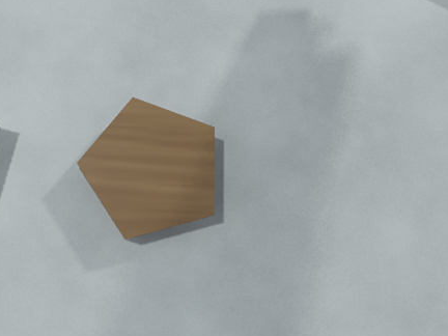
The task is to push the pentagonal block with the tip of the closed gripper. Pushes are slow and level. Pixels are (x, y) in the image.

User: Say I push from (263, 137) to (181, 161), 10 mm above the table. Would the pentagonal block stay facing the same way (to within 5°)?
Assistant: Yes.
